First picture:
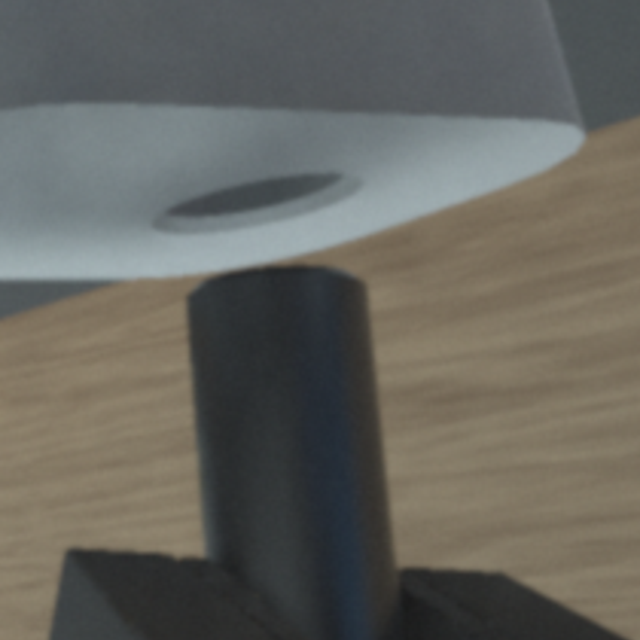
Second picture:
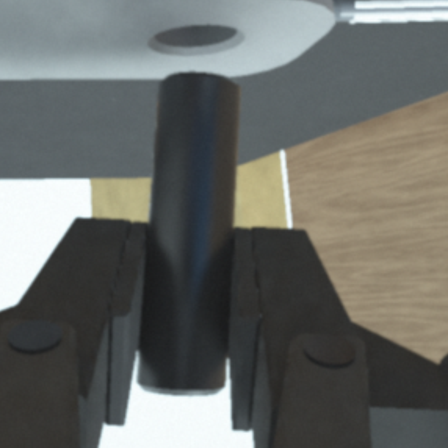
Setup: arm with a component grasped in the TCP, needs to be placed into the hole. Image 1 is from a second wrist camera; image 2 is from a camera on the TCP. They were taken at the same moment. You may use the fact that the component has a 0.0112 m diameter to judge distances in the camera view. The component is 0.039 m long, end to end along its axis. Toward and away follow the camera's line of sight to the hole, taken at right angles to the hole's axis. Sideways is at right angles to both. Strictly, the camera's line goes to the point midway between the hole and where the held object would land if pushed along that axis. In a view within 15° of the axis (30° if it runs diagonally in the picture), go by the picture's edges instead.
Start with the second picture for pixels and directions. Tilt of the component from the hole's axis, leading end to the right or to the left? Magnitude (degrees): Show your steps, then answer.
Leading end at (200, 81)
30 mm back along its center line: (185, 310)
If it were straight, that would be at (218, 309)
The difference has a component of 32.6 px to the left
At about 7.96 px/mm, that's 32.6 / 7.96 = 4.1 mm
Its rear end leans asin(4.1 / 30) = 8° that way, so its leading end points to the right
Answer: Right, 8°
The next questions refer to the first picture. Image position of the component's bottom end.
(273, 283)
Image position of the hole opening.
(254, 205)
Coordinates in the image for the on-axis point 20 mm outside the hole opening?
(318, 487)
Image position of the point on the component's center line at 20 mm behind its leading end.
(298, 573)
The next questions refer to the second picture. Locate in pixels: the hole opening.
(196, 41)
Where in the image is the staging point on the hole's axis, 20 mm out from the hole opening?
(207, 185)
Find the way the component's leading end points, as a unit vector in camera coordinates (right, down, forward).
[0.05, -0.97, 0.24]
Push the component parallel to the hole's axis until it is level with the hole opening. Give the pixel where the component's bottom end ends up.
(197, 41)
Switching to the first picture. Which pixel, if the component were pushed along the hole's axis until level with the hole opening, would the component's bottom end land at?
(255, 205)
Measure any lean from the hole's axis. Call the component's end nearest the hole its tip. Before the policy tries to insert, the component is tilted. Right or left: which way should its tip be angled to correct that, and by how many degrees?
Left, 7 degrees
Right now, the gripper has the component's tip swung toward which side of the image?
Right
